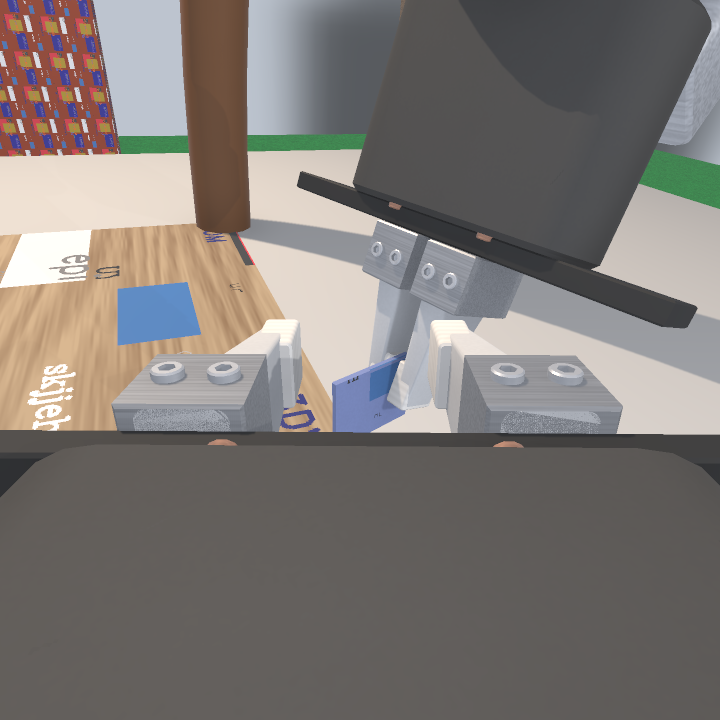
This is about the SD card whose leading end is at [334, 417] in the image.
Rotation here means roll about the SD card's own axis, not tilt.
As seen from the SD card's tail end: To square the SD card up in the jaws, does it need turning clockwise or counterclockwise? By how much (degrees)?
5° counterclockwise
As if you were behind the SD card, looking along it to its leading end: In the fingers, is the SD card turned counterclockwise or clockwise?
clockwise
